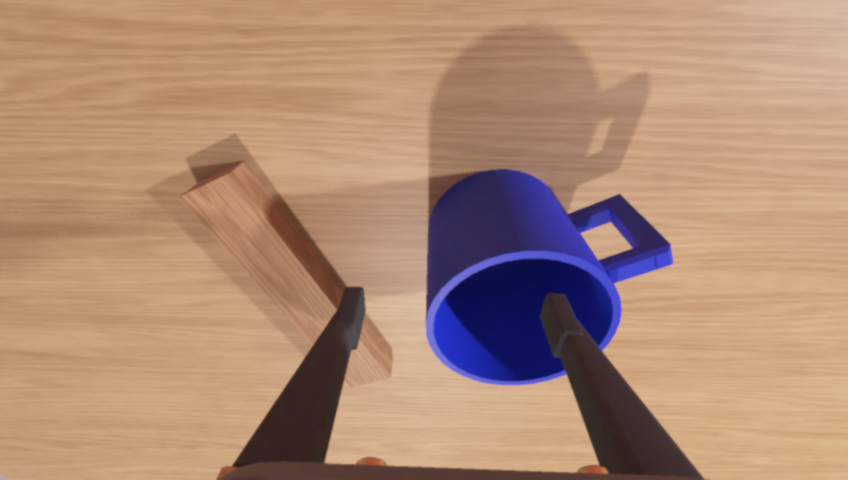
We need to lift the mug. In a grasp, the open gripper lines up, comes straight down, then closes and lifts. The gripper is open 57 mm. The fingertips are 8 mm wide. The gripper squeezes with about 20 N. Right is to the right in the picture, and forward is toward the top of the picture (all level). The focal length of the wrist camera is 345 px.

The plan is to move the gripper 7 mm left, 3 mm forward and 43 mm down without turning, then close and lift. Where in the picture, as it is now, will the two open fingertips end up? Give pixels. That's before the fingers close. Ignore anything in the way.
(363, 221) and (499, 226)

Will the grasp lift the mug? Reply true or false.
false
